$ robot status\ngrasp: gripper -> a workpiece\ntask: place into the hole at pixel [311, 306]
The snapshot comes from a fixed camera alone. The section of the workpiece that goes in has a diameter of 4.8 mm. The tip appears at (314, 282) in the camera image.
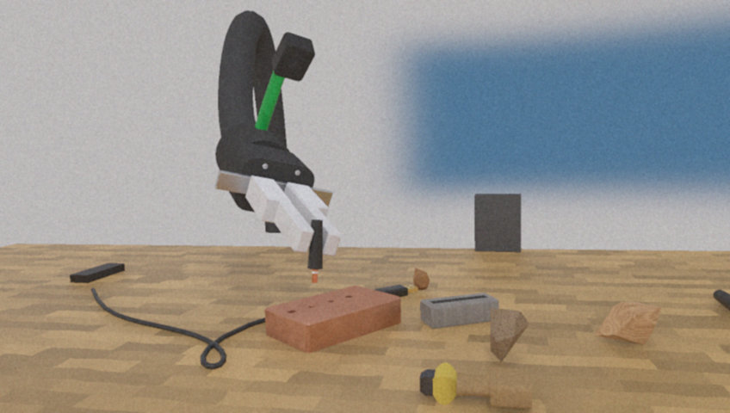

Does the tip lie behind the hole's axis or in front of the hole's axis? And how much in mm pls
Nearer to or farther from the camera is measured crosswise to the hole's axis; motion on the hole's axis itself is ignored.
Unclear from this view: probably between 27 mm behind and 38 mm behind. I'd look again from closer, or from another side.
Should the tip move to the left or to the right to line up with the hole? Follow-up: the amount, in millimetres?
left, 3 mm
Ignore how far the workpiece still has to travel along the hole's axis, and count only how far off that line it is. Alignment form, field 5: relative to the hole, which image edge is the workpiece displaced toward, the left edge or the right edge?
Right edge
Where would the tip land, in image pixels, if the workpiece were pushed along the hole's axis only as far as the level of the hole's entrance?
(315, 294)
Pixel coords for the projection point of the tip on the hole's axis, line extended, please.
(311, 293)
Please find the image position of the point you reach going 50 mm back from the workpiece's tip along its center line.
(317, 221)
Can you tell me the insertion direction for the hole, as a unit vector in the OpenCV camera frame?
[0.03, 0.99, 0.11]
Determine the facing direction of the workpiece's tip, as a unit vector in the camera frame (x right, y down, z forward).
[-0.05, 1.00, 0.07]
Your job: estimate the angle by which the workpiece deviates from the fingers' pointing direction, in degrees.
73 degrees
